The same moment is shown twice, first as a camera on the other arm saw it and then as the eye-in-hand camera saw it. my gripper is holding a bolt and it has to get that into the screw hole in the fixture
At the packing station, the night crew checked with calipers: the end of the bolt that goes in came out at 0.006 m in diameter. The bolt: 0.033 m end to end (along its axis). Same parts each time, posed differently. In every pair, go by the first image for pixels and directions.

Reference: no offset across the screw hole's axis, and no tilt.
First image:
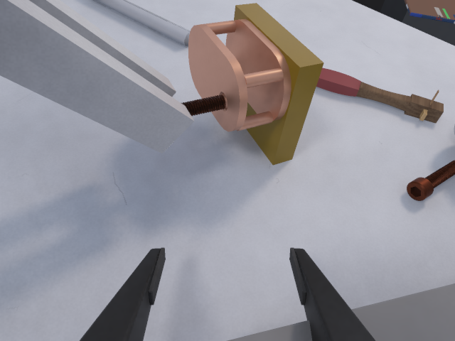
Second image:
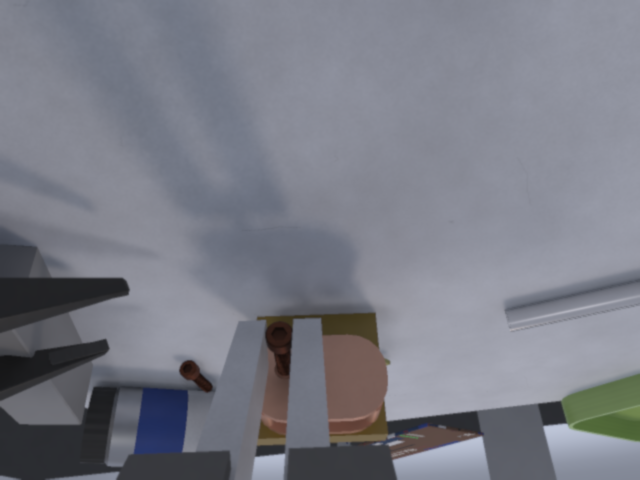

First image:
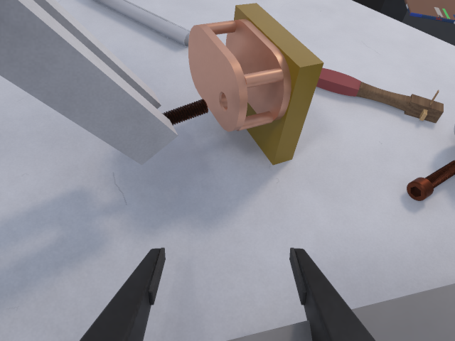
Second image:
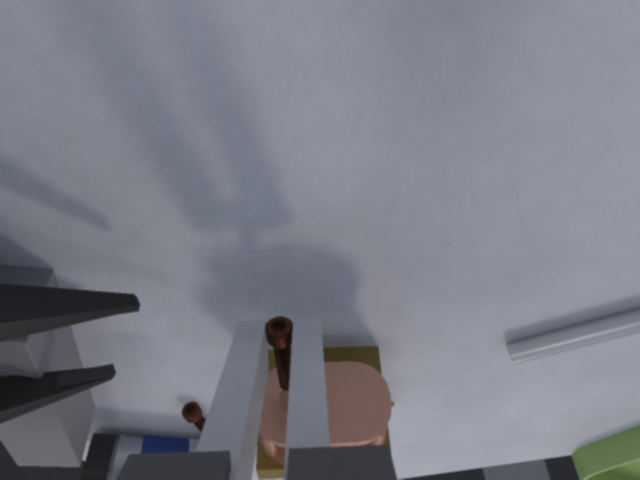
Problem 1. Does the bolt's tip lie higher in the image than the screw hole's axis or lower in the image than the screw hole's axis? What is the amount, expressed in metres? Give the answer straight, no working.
Lower, 0.0001 m
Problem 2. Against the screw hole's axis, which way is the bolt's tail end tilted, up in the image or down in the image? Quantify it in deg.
Down, 7.1 degrees
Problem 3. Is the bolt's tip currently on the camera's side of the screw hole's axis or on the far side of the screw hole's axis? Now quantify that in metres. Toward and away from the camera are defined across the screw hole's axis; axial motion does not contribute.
0.0000 m
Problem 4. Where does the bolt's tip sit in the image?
[205, 105]
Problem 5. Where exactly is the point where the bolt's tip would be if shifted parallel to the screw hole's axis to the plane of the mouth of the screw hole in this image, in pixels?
[223, 101]
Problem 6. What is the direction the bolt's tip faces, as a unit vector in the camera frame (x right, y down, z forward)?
[0.89, -0.37, 0.28]

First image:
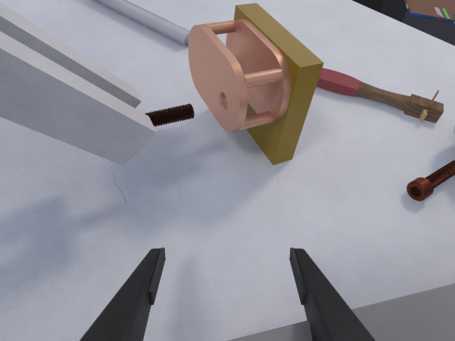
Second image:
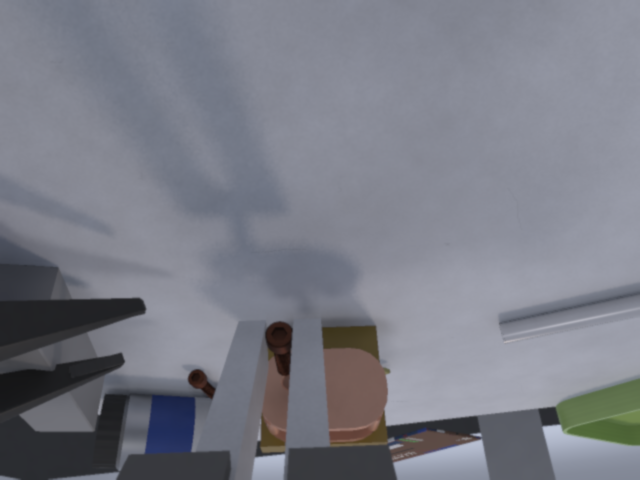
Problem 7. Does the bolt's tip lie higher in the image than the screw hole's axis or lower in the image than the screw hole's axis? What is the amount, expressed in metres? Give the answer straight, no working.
Lower, 0.0009 m
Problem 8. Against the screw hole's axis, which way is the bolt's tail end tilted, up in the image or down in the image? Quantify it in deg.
0.0 degrees
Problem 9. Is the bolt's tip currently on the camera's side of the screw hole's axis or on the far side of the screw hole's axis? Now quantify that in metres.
Camera's side, 0.0011 m
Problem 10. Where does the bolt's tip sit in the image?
[191, 111]
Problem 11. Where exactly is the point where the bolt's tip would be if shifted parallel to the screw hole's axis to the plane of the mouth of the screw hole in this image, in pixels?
[224, 103]
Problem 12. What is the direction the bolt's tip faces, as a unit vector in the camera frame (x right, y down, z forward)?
[0.90, -0.26, 0.36]
